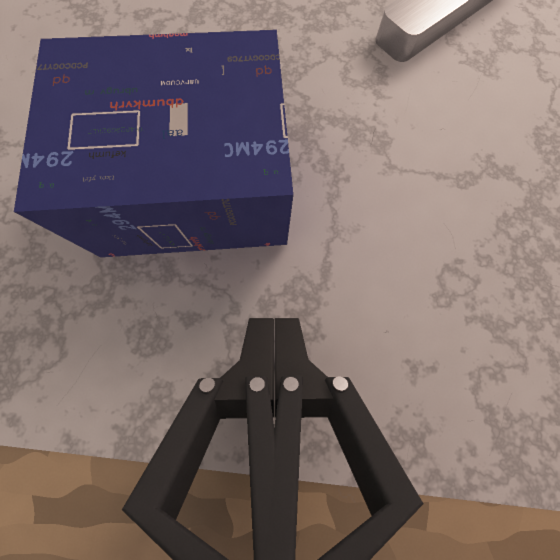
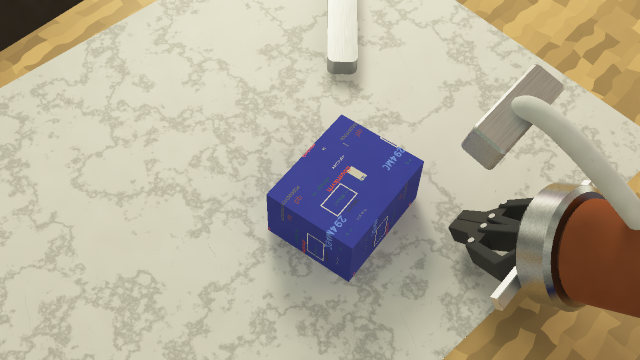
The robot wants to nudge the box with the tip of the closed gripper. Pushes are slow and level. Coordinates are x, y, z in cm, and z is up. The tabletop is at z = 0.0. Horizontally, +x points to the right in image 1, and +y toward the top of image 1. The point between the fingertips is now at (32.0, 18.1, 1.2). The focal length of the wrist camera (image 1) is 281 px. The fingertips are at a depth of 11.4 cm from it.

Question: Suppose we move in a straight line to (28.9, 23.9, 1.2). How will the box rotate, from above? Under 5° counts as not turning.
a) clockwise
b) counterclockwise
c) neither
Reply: c

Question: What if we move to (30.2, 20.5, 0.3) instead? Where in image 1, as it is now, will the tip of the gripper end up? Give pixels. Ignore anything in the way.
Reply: (234, 278)

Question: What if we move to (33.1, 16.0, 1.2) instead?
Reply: (300, 386)

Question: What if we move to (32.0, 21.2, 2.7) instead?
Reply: (274, 244)
